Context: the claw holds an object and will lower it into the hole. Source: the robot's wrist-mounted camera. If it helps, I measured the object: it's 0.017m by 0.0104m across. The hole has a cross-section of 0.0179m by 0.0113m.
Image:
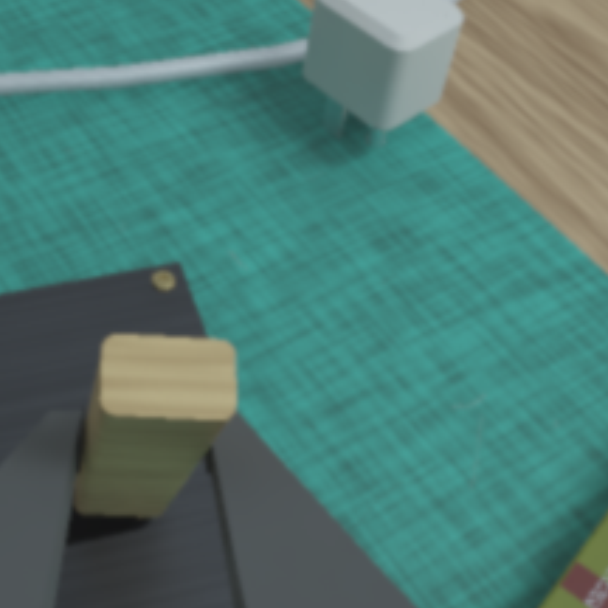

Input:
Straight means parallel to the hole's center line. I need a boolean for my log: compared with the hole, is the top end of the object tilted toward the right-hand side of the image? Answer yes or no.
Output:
yes
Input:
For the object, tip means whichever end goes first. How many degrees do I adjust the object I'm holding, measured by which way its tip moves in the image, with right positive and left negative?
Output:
4°
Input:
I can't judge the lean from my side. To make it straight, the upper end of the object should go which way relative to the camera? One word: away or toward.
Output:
away
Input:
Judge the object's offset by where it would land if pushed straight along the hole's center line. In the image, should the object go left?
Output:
Yes
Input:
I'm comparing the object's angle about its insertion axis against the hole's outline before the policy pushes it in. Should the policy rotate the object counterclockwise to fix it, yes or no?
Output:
Yes.
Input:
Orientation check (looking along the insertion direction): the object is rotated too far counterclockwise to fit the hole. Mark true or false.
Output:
False
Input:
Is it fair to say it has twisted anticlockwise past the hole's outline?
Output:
No
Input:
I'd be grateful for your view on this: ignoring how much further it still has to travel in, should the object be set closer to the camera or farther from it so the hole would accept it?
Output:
closer
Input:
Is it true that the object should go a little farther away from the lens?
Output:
No
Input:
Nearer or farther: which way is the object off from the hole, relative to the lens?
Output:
Farther
